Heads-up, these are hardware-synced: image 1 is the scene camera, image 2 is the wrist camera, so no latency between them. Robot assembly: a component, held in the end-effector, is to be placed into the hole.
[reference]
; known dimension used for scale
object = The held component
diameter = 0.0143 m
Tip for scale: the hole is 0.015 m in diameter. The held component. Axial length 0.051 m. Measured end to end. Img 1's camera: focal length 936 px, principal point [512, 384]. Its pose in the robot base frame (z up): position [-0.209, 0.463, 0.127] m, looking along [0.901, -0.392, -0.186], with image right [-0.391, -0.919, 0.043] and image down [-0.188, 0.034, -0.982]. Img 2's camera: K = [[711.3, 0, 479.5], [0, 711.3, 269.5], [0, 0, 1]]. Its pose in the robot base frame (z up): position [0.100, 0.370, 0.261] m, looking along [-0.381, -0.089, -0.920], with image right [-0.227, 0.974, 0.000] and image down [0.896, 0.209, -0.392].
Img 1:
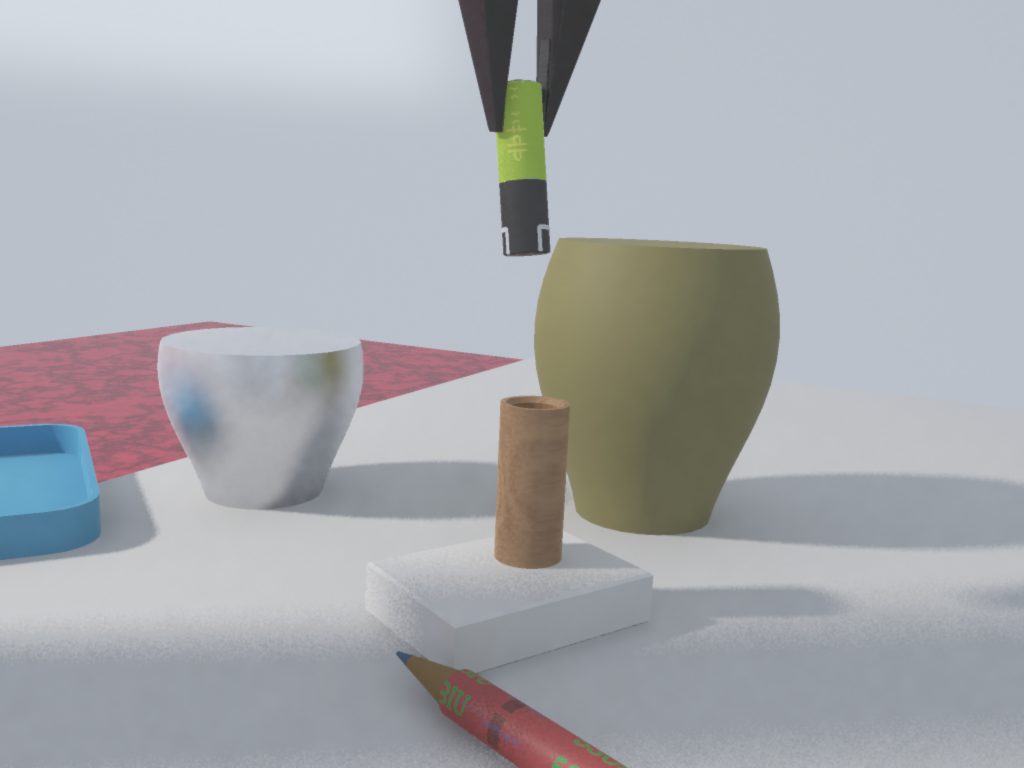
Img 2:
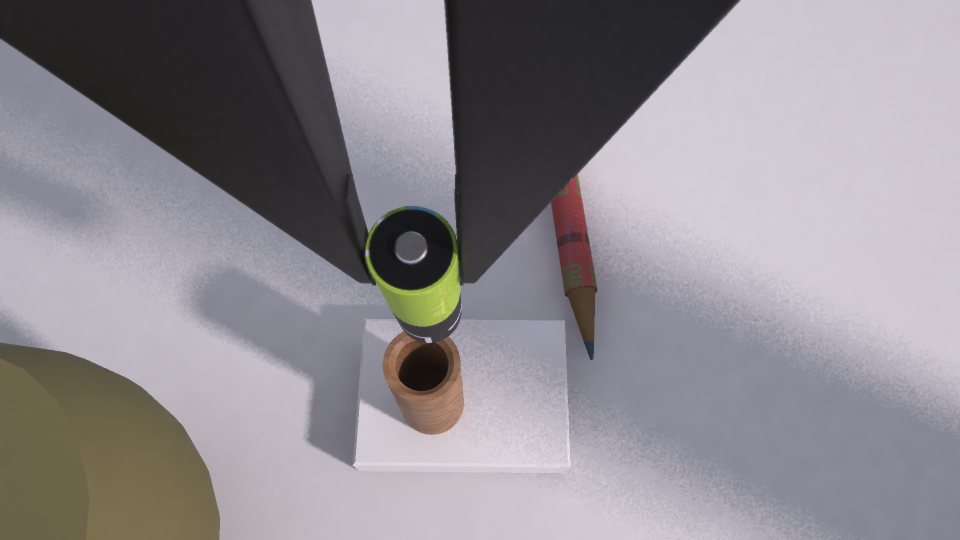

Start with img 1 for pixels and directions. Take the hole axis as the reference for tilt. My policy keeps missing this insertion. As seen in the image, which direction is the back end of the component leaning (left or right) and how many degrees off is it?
Left, 6 degrees
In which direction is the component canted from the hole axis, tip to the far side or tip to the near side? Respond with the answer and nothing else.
Near side
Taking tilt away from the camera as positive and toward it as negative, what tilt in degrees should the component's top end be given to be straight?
-7°
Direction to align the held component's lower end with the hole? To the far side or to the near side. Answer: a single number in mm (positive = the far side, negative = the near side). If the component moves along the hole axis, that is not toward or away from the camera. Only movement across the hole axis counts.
2.5
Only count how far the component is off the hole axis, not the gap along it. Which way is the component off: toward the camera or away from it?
Toward the camera, 2.5 mm.
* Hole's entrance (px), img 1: [535, 402]
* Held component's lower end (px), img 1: [527, 254]
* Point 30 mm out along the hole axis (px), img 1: [539, 306]
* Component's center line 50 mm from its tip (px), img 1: [517, 85]
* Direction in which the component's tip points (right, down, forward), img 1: [0.06, 1.00, 0.07]
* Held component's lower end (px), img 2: [429, 310]
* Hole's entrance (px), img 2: [421, 363]
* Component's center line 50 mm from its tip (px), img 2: [411, 249]
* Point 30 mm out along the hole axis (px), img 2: [412, 329]
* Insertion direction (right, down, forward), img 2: [0.00, 0.39, 0.92]
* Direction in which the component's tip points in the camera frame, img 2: [-0.01, 0.24, 0.97]
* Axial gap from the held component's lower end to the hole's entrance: 45.8 mm
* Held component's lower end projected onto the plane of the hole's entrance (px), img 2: [440, 366]
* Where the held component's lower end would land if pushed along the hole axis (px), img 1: [520, 403]
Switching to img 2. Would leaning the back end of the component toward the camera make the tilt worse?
Yes
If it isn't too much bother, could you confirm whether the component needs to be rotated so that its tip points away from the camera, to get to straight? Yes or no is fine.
No
